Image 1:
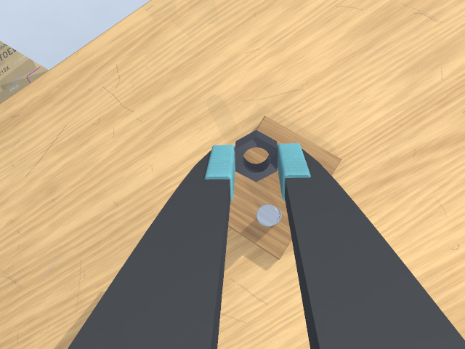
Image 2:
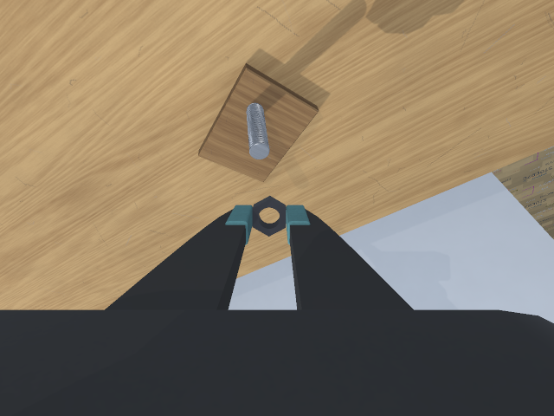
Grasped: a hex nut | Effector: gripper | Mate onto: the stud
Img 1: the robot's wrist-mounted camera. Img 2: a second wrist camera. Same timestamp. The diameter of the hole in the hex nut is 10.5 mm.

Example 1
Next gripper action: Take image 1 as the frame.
Tilt the hex nut's tail end 6° left and 32° toward the top of the picture, pivoting on its leading end. Move the hex nut 3.1 mm right and 25.1 mm toward the bottom of the picture. Then push it straight on.
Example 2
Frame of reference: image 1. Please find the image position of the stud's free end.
(267, 215)
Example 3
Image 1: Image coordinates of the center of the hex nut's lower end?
(255, 151)
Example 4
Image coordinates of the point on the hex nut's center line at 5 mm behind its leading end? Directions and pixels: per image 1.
(256, 156)
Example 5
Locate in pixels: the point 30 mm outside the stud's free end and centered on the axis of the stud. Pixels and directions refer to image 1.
(261, 214)
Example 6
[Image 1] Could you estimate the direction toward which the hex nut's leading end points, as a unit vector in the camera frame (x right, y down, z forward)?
[0.04, -0.44, 0.90]
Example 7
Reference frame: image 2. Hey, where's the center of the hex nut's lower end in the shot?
(269, 213)
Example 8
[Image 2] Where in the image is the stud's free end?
(259, 151)
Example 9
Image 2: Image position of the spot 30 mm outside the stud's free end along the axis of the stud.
(264, 195)
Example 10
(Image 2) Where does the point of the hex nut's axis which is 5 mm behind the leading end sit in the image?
(269, 216)
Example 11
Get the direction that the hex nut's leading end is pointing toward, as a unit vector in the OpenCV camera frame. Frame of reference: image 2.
[0.00, -0.26, 0.97]
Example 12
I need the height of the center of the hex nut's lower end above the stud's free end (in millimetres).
17.6 mm
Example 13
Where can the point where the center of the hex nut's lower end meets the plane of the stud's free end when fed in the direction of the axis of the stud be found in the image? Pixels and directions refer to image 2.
(266, 189)
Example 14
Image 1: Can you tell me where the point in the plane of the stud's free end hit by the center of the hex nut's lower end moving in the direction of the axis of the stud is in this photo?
(259, 158)
